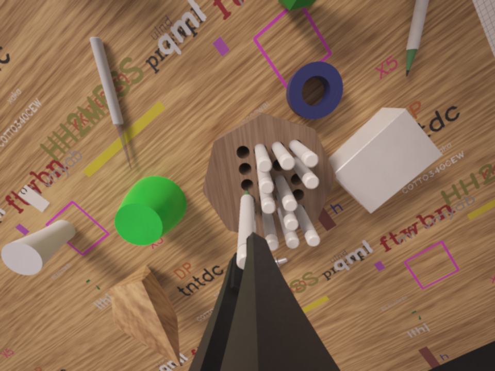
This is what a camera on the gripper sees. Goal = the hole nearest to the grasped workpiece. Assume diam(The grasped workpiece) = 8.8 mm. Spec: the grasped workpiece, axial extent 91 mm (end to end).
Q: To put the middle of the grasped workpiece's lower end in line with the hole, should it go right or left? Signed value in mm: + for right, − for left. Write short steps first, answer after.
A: Leading end at (247, 189), hole at (247, 185)
Gap along the axis ≈ 11.6 mm
Pushed straight in, it lands at (247, 185)
Its miss has a component of 0.1 px left
Scale that way ≈ 1.18 px/mm
Offset = 0.1 / 1.18 = 0.1 mm
So: 0.1
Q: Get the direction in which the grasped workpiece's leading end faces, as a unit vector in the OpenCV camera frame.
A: [0.00, -0.33, 0.94]
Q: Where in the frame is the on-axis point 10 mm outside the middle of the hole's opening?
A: (247, 189)
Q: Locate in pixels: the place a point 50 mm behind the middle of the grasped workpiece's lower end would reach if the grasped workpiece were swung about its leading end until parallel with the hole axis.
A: (246, 219)
